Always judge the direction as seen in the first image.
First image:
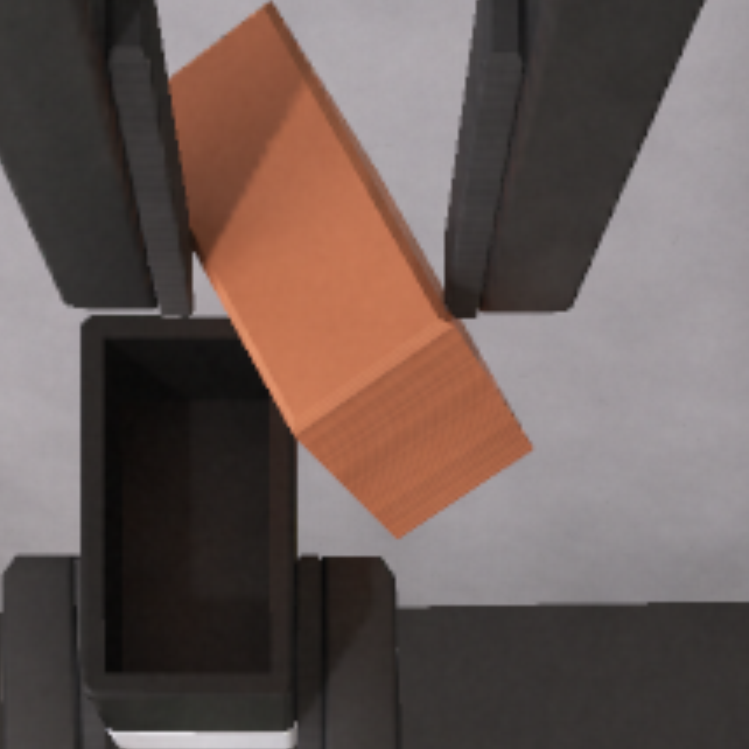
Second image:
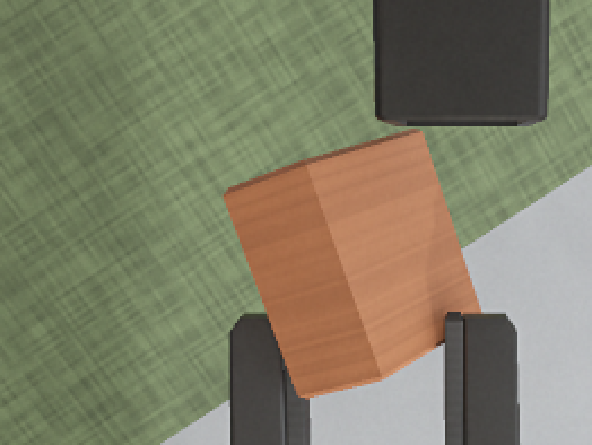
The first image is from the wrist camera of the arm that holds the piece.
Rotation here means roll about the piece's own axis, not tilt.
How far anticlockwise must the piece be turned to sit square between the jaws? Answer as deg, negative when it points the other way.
-29
